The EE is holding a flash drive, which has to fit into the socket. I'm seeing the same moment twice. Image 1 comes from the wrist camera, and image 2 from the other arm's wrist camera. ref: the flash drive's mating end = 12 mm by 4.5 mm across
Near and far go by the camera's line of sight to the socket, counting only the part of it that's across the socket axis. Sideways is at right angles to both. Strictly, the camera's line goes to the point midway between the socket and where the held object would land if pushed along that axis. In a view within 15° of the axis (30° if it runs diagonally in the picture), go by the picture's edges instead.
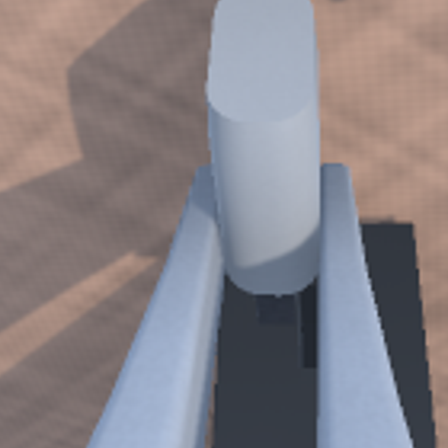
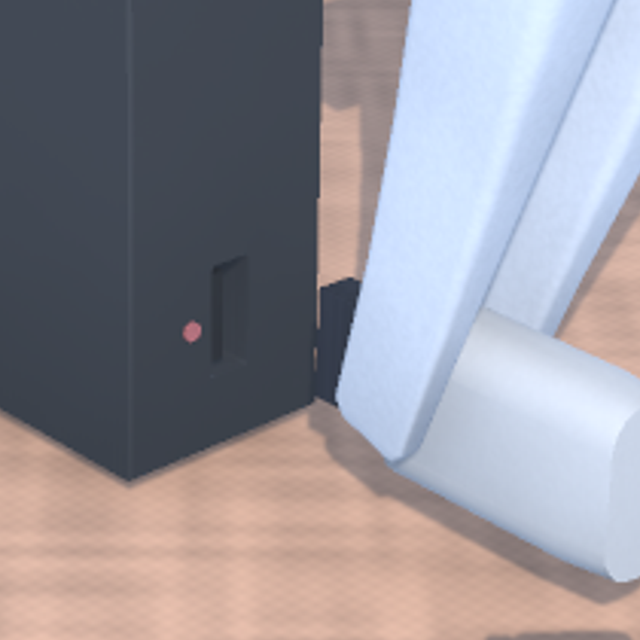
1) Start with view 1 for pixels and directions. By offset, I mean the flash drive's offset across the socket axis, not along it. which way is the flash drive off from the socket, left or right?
left

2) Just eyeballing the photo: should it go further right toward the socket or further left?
It should go further right.

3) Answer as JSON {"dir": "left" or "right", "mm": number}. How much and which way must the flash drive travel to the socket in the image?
{"dir": "right", "mm": 4}
